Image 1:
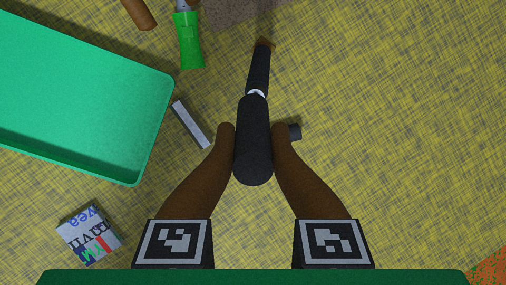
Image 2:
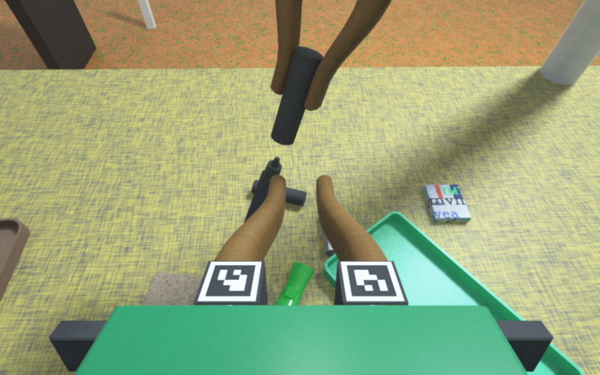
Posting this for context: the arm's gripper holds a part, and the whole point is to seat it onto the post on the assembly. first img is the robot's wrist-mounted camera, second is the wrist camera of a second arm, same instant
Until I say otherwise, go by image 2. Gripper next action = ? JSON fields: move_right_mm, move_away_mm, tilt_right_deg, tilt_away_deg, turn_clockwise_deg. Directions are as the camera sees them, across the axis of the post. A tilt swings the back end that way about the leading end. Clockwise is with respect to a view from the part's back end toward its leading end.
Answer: {"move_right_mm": 1.7, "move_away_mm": 4.6, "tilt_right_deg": 3, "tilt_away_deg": -3, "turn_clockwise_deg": 0}
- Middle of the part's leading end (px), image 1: [253, 107]
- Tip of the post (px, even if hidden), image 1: [254, 101]
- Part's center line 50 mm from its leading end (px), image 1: [253, 159]
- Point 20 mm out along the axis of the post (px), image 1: [252, 116]
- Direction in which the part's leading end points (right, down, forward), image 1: [0.00, -0.50, 0.87]
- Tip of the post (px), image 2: [277, 158]
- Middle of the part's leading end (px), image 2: [282, 138]
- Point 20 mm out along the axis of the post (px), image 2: [286, 135]
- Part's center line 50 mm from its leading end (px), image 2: [305, 64]
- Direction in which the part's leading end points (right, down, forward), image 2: [-0.30, 0.73, 0.62]
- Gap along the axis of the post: 20.1 mm
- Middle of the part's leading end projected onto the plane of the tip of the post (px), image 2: [273, 161]
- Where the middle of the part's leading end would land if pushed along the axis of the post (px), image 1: [255, 93]
